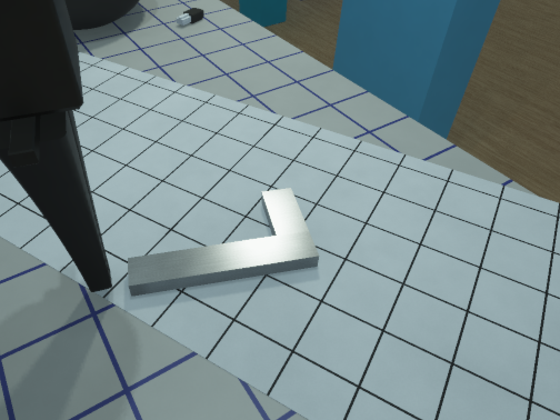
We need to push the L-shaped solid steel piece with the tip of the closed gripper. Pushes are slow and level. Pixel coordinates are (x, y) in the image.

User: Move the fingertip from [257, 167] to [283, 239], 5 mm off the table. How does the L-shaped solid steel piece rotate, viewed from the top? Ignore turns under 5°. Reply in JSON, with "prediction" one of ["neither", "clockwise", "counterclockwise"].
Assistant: {"prediction": "clockwise"}

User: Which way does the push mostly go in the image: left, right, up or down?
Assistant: down
